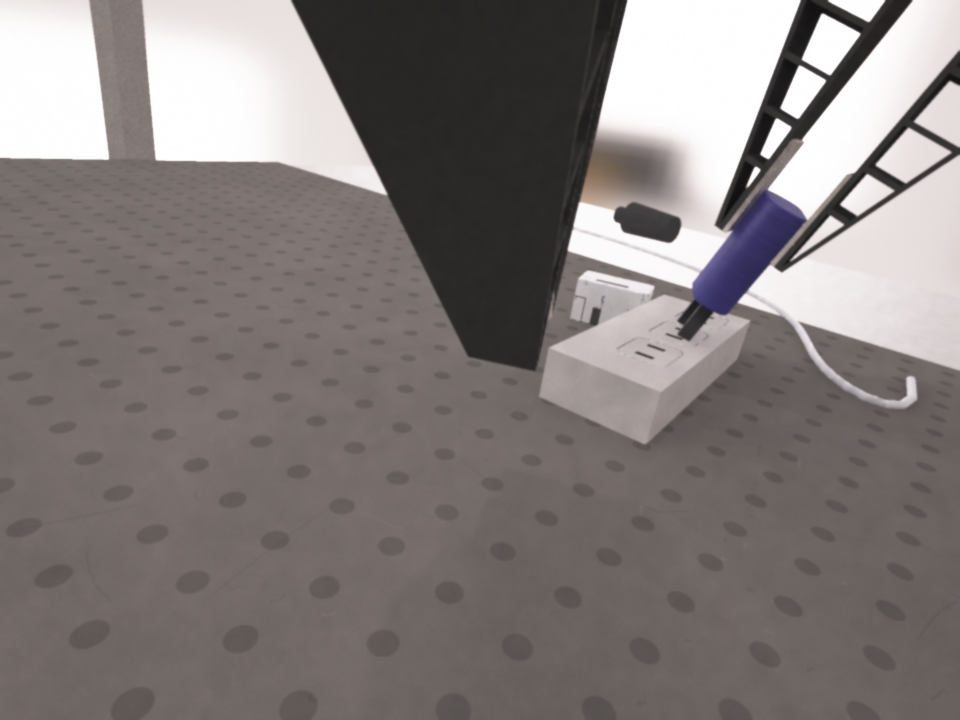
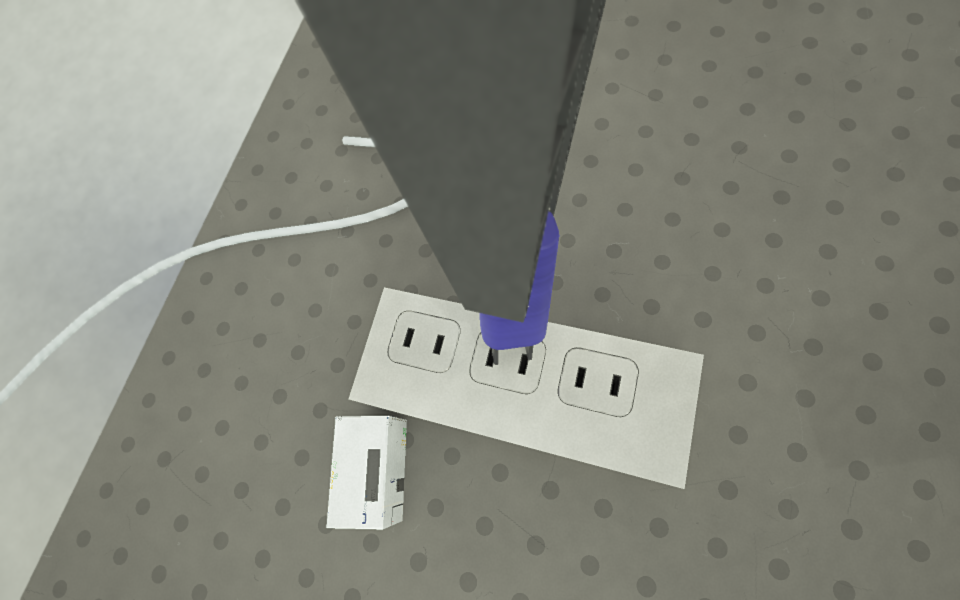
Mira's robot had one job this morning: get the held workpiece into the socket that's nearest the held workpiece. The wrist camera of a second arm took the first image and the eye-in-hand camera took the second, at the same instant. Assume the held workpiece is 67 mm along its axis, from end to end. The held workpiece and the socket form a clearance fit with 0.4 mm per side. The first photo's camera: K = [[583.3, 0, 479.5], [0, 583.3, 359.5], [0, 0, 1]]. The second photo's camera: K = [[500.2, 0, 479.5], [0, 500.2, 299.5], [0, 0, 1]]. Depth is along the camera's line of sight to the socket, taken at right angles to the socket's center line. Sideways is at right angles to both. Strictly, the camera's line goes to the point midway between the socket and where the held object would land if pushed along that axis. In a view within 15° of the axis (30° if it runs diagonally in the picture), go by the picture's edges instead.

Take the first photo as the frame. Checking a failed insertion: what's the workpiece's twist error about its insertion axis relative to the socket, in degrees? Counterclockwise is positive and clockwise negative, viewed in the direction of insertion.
24.7°
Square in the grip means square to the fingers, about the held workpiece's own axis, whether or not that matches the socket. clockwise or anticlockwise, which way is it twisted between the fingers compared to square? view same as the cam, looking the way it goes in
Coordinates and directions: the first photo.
anticlockwise
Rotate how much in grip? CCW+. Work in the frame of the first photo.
-24.7°
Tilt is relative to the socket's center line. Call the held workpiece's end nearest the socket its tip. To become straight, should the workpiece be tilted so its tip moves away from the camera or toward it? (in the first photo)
It should be tilted so its tip moves toward the camera.
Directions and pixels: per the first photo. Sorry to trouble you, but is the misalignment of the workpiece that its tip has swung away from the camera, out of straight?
Yes
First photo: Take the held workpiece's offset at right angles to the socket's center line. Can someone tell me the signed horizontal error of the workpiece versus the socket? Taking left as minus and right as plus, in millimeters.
+1 mm
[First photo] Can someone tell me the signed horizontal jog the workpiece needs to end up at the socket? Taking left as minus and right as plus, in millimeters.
-1 mm
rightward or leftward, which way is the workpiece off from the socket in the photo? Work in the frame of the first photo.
rightward
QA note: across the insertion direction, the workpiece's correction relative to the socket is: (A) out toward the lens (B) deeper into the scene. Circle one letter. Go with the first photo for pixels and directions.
B
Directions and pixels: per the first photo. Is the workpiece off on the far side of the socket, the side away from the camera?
No
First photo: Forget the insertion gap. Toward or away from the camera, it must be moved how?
Away from the camera
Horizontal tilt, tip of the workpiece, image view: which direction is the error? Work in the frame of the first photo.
Left
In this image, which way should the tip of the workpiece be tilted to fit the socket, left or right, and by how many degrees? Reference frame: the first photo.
Right, 20.5 degrees
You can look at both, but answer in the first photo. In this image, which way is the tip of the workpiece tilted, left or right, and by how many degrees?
Left, 20.5 degrees
